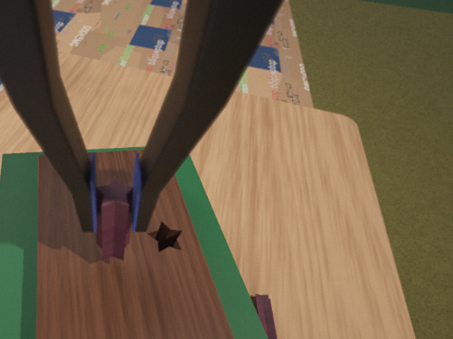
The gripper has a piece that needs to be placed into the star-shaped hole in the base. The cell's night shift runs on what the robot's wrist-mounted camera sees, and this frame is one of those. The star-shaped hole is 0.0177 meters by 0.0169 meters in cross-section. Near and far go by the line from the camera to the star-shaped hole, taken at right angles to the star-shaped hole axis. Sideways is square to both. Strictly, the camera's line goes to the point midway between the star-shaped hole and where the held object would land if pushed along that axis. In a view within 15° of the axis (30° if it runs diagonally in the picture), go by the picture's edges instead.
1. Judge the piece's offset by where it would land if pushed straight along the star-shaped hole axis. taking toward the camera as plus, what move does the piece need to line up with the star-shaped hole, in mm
-21 mm
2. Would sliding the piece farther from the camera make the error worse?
No
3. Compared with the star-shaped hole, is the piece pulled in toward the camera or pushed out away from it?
Pulled in
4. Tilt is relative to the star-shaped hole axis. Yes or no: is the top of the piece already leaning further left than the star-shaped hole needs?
yes
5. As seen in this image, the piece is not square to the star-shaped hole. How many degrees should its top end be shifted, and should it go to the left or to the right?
4 degrees, to the right
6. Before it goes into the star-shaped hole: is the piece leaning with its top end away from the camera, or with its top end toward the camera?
away
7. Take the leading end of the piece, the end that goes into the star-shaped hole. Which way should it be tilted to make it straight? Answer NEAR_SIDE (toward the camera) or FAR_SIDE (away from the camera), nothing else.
FAR_SIDE
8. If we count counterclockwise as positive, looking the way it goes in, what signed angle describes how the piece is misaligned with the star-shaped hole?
-8°
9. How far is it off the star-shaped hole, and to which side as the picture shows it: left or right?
21 mm to the left
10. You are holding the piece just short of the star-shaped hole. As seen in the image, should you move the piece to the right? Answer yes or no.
Yes
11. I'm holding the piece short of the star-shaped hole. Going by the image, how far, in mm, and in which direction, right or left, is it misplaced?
21 mm, left
